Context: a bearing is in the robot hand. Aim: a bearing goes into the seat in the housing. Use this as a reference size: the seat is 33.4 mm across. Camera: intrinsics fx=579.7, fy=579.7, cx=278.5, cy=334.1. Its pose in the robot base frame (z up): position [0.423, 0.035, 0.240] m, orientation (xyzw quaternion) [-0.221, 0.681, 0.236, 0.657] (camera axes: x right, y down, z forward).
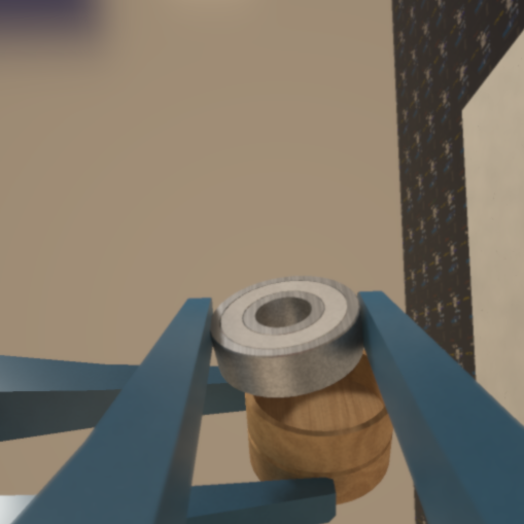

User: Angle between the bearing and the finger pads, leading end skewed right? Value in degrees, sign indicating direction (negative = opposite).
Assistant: 8

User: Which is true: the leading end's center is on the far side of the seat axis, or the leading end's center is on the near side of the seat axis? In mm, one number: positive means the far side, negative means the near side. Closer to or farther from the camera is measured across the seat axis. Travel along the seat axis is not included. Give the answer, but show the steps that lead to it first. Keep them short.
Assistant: Leading end at (290, 350), seat at (320, 383)
Gap along the axis ≈ 12.7 mm
Pushed straight in, it lands at (290, 394)
Its miss has a component of 11.1 px to the near side
Scale that way ≈ 2.66 px/mm
Offset = 11.1 / 2.66 = 4.2 mm
Answer: -4.2

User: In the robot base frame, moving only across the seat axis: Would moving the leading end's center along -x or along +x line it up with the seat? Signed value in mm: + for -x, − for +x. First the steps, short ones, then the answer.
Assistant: Move right ≈ 7.0 mm, along [-0.08, -0.02, -1.00]
Move to the far side ≈ 4.2 mm, along [0.99, 0.07, -0.08]
x: 7.0 × -0.08 + 4.2 × 0.99 = 3.6 mm
Answer: -3.6

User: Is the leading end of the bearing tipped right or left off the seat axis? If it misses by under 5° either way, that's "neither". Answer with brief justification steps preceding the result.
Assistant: Leading end at (290, 350)
10 mm back along its center line: (283, 312)
If it were straight, that would be at (289, 311)
The difference has a component of 6.3 px left
At about 4.67 px/mm, that's 6.3 / 4.67 = 1.3 mm
Its rear end leans asin(1.3 / 10) = 7° that way, so its leading end points right
Answer: Right

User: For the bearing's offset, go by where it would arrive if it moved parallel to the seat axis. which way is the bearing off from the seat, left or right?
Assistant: left

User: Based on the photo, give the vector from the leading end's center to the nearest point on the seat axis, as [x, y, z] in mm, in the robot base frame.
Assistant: [3.6, 0.2, -7.3]

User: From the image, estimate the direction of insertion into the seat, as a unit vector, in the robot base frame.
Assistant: [-0.07, 1.00, -0.01]

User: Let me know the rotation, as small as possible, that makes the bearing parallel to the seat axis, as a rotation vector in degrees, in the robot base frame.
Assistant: [8, 1, -1]

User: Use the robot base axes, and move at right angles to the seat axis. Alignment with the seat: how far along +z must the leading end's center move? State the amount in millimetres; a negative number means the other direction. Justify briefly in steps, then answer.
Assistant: Move right ≈ 7.0 mm, along [-0.08, -0.02, -1.00]
Move to the far side ≈ 4.2 mm, along [0.99, 0.07, -0.08]
z: 7.0 × -1.0 + 4.2 × -0.08 = -7.3 mm
Answer: -7.3

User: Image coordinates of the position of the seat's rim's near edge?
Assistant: (321, 431)

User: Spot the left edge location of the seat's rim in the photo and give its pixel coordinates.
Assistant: (251, 382)

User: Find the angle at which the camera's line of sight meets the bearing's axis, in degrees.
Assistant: 56°

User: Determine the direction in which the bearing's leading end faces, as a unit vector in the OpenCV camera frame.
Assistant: [0.16, 0.83, 0.54]
